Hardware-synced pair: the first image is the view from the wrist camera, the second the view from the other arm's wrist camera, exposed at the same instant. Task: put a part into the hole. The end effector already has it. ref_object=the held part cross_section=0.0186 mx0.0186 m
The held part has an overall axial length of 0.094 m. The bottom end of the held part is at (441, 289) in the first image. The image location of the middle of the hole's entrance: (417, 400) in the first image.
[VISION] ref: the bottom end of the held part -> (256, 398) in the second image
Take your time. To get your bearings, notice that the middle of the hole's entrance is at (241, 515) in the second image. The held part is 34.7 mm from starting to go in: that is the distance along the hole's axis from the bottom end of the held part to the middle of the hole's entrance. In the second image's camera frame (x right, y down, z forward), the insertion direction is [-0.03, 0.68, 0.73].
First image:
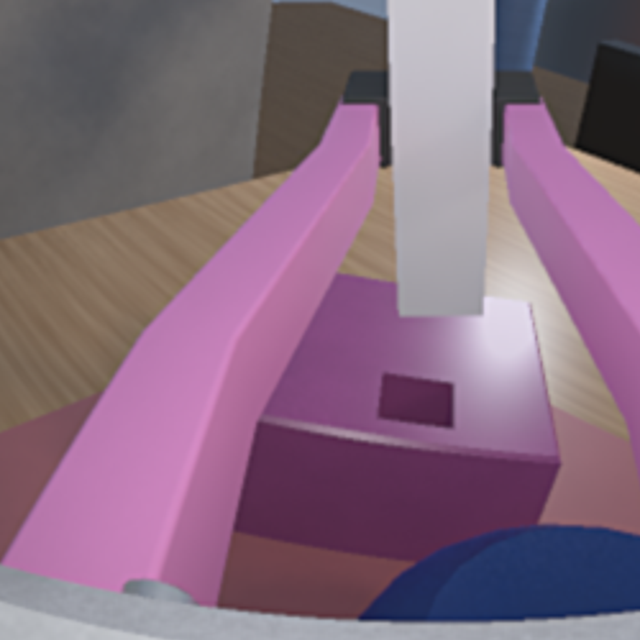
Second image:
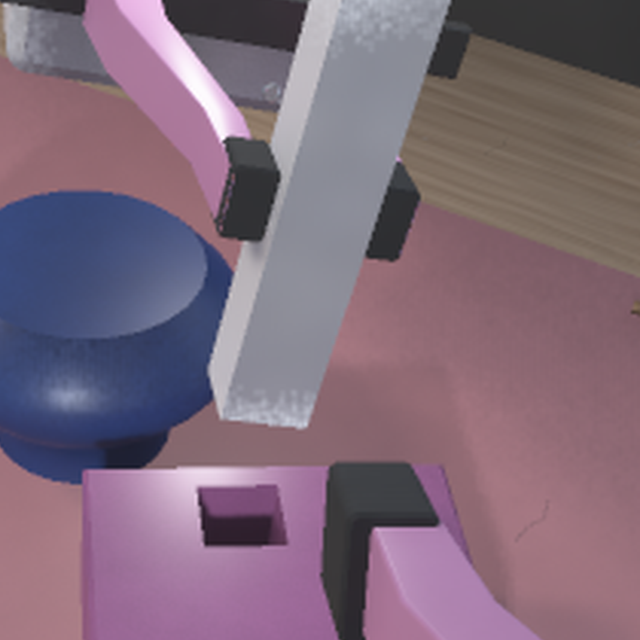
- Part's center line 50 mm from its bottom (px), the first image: (441, 90)
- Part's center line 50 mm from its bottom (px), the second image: (322, 182)
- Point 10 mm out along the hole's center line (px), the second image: (245, 485)
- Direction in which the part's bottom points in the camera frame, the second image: [-0.19, 0.78, 0.60]
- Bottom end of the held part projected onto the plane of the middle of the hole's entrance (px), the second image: (240, 510)
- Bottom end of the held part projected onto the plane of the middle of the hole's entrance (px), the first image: (417, 403)

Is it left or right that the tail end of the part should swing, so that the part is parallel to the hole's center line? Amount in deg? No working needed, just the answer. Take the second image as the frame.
Left, 8 deg

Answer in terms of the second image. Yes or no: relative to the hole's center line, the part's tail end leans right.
Yes

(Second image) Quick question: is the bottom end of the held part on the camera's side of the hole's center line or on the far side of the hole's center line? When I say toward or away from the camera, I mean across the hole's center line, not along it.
Far side

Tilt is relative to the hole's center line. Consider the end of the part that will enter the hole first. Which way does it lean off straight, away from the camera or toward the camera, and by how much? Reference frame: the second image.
Toward the camera, 10°

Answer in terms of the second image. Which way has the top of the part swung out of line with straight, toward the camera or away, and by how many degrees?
Away from the camera, 10°

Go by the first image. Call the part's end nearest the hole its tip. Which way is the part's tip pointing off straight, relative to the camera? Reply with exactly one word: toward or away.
away

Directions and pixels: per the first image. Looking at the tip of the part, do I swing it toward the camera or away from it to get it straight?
Toward
